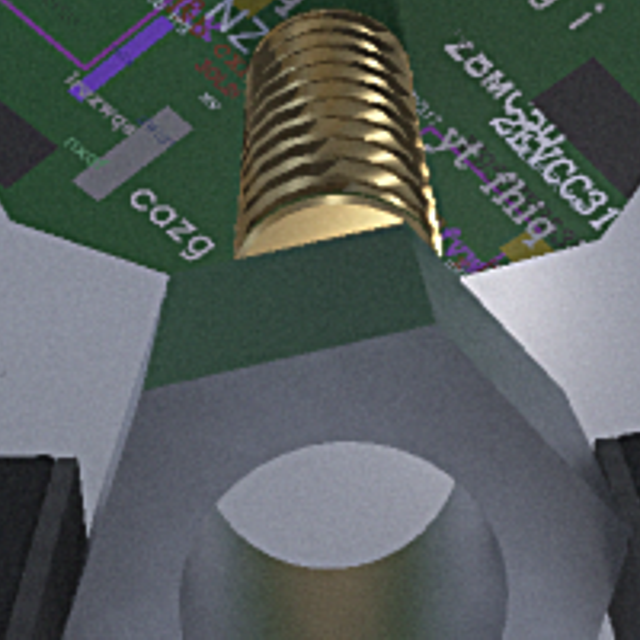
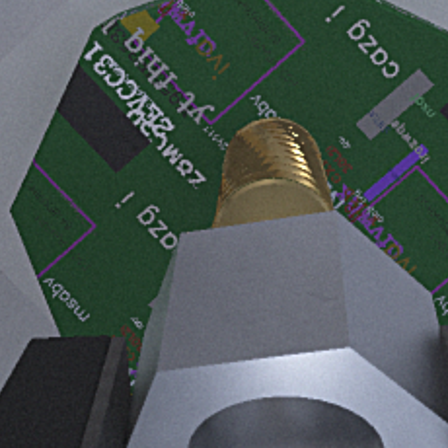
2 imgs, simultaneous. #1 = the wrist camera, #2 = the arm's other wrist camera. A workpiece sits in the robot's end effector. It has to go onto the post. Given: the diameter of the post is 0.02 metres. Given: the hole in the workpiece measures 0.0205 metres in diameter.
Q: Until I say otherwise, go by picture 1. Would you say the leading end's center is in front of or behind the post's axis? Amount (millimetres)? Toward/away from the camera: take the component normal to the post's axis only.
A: in front, 0.7 mm

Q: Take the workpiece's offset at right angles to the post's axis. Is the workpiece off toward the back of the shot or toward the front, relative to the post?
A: Toward the front

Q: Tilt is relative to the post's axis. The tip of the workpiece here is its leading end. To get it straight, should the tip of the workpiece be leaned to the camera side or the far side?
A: Lean it 21° to the camera side.

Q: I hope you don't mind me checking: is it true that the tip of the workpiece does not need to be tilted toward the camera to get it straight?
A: No

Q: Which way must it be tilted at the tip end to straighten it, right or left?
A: right

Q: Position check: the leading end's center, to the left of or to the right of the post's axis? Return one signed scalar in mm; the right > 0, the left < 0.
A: -1.0

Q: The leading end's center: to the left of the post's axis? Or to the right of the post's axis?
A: left
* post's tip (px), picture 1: (338, 280)
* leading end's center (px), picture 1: (332, 442)
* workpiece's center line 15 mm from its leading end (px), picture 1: (342, 578)
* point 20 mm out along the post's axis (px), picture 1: (346, 480)
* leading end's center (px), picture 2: (284, 311)
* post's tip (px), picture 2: (275, 240)
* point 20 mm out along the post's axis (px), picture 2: (276, 319)
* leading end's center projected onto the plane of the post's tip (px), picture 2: (282, 244)
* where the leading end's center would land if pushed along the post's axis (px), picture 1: (326, 275)

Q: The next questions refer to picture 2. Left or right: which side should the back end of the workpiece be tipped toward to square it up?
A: Right

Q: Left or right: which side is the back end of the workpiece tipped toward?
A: Left

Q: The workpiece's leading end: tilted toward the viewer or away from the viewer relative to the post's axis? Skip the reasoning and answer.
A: toward

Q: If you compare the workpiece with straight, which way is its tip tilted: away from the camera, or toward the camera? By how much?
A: Toward the camera, 21 degrees
